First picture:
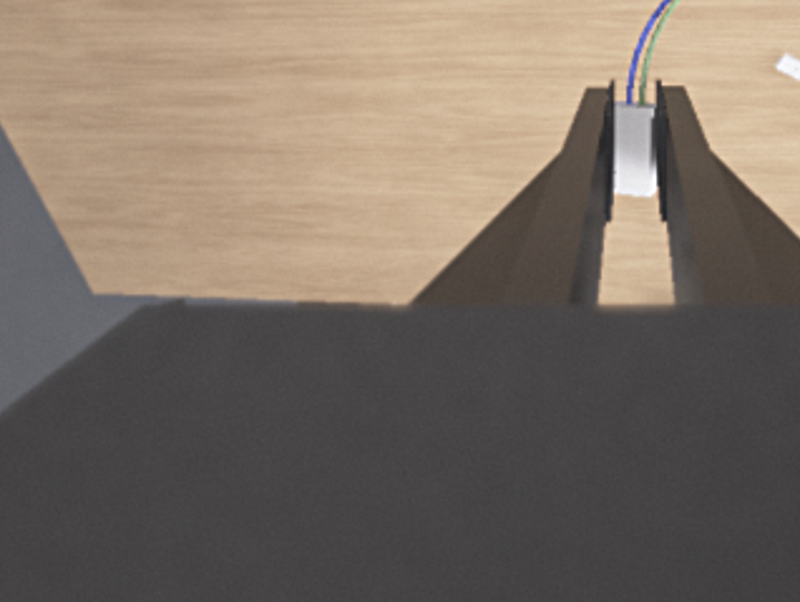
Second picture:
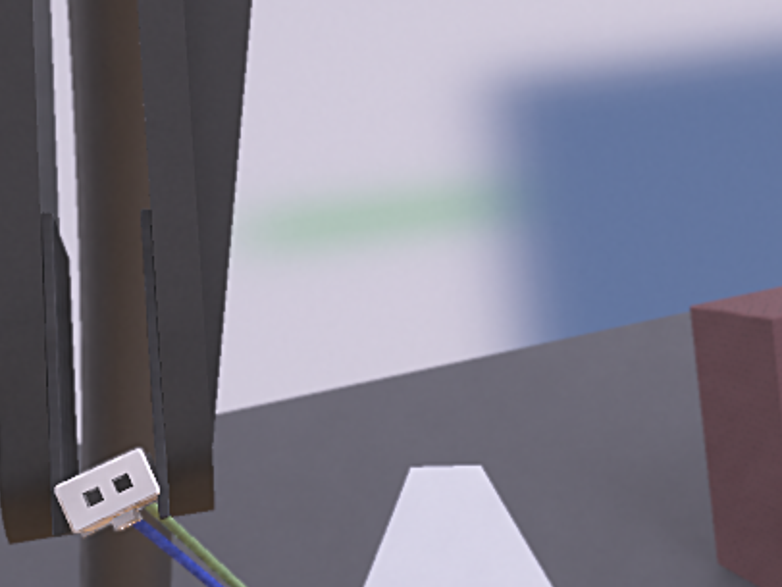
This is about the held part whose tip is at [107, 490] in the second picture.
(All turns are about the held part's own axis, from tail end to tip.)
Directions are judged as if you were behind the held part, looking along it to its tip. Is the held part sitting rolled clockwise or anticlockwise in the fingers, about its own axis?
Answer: Clockwise
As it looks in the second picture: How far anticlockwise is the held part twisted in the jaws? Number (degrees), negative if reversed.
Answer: 19
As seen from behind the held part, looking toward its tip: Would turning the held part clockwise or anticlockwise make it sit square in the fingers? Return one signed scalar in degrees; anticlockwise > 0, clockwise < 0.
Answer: 19
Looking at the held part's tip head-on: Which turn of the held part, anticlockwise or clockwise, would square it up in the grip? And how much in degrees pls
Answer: 19° clockwise
